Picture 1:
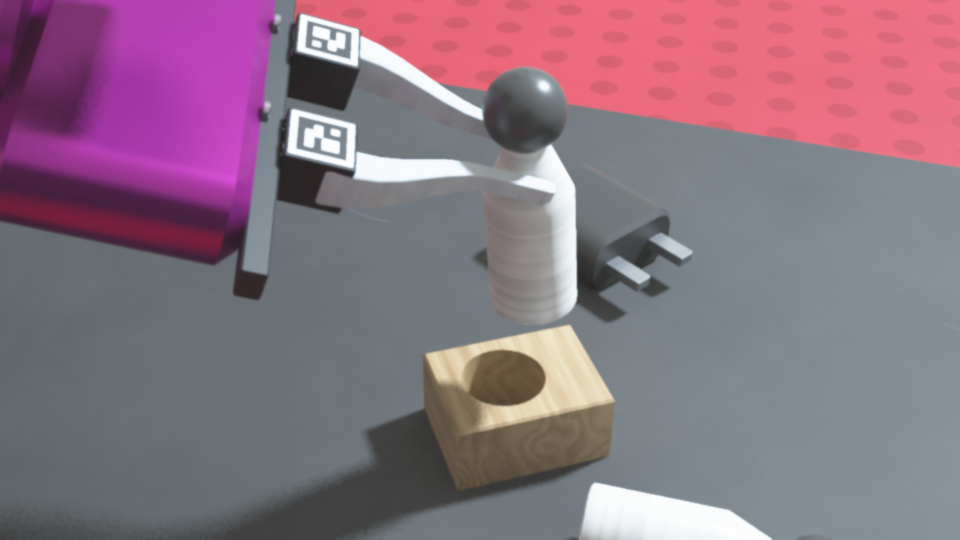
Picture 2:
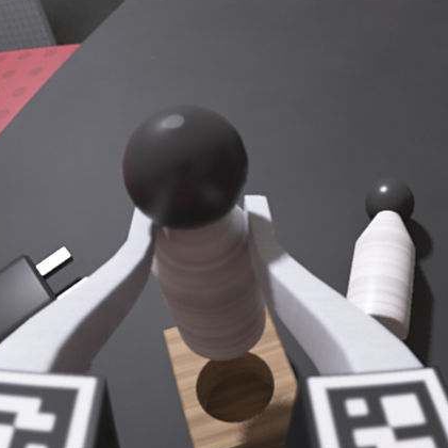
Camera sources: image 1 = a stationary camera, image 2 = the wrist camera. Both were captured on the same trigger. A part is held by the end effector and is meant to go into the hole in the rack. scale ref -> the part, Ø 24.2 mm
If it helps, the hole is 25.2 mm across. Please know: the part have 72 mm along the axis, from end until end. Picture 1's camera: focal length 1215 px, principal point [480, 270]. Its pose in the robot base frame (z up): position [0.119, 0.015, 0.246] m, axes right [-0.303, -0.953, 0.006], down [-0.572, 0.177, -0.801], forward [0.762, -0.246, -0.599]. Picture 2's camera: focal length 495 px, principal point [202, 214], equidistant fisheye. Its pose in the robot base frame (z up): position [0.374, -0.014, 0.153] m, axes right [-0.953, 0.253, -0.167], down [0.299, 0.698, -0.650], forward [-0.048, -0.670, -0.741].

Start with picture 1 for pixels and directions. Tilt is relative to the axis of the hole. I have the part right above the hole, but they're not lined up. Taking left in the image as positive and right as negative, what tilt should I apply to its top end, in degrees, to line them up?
-4°
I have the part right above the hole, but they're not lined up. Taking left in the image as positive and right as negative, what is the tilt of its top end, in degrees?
4°
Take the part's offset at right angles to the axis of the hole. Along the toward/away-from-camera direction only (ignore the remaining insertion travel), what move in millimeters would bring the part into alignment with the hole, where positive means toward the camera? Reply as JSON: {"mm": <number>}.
{"mm": 0.7}
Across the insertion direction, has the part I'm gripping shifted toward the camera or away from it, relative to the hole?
It has shifted away from the camera.
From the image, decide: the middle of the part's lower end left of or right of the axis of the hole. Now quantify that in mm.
right, 7.9 mm
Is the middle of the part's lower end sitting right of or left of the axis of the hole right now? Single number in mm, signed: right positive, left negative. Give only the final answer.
+7.9
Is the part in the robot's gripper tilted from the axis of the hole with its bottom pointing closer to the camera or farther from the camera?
farther
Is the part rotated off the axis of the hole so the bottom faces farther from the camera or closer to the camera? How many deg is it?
farther, 2 degrees
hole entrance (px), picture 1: [503, 377]
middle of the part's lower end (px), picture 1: [533, 297]
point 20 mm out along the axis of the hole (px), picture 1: [504, 325]
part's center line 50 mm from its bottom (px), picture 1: [526, 149]
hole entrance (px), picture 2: [234, 385]
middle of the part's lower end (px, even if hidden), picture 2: [221, 319]
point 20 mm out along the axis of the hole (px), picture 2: [227, 360]
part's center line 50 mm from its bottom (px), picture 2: [195, 208]
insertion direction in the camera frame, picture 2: [0.17, 0.65, 0.74]
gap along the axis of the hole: 29.7 mm
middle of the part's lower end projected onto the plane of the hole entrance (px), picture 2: [234, 363]
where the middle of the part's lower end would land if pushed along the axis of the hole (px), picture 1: [530, 376]
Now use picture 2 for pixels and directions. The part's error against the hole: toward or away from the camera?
Away
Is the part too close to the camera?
No.
